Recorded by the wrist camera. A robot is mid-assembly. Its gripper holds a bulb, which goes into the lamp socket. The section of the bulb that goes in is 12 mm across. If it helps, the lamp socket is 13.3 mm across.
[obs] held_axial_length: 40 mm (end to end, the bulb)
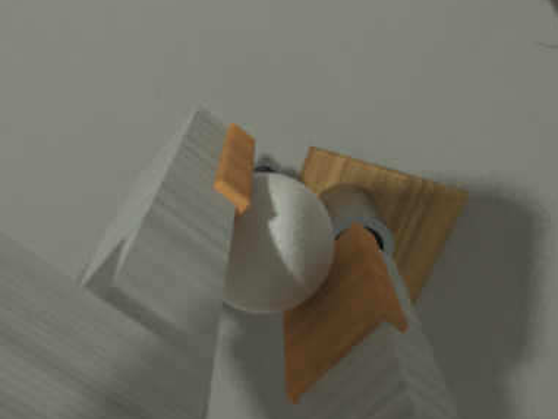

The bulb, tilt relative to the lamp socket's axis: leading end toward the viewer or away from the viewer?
Away
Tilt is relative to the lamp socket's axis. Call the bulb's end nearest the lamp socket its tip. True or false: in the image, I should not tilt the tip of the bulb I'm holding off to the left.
False
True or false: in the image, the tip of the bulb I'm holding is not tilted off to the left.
True
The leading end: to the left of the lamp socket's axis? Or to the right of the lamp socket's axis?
Left
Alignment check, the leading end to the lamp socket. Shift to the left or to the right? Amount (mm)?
18 mm right
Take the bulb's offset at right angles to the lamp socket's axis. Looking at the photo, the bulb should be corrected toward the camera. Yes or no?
No
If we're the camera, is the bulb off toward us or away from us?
toward us
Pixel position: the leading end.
[265, 187]
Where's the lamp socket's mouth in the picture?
[357, 249]
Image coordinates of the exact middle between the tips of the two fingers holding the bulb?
[269, 221]
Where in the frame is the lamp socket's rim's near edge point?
[352, 226]
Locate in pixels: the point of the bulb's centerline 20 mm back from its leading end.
[264, 225]
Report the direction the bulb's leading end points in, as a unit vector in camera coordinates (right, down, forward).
[0.00, -0.37, 0.93]
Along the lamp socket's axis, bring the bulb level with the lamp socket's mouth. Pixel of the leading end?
[265, 183]
